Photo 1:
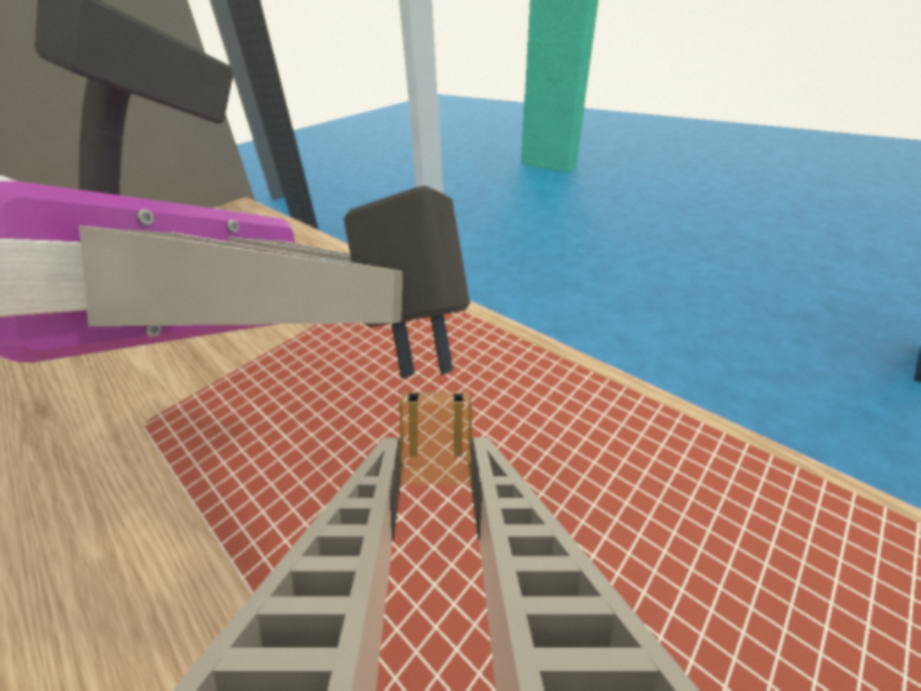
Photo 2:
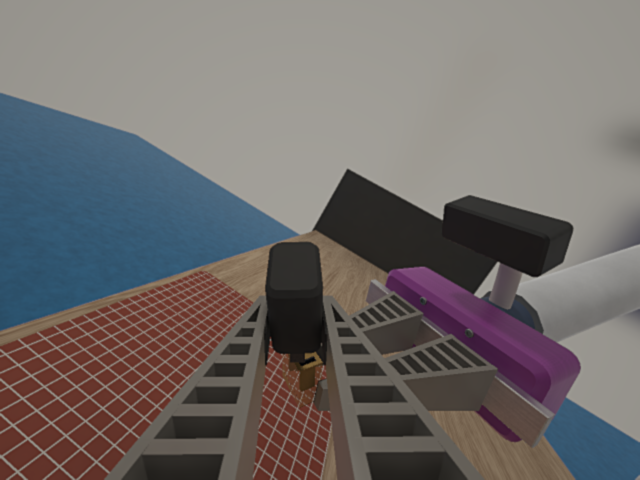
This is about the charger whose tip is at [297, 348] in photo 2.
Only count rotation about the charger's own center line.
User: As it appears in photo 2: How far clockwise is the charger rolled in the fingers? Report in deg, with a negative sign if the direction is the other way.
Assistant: 0
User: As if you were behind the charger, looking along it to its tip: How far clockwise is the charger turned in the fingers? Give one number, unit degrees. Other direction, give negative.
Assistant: 0
